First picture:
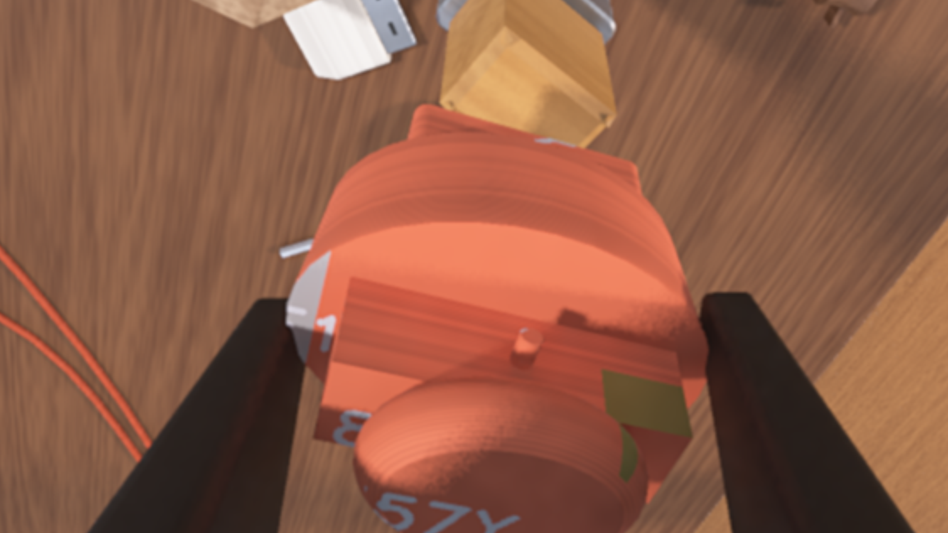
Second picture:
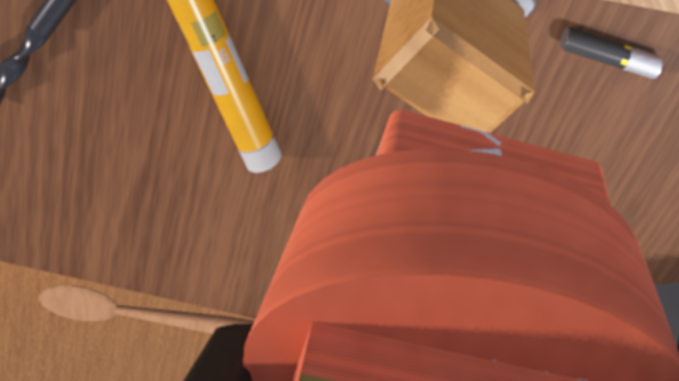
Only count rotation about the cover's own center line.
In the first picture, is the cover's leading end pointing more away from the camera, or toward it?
Away

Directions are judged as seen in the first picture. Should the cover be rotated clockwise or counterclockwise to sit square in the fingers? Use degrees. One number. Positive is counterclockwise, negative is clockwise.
18
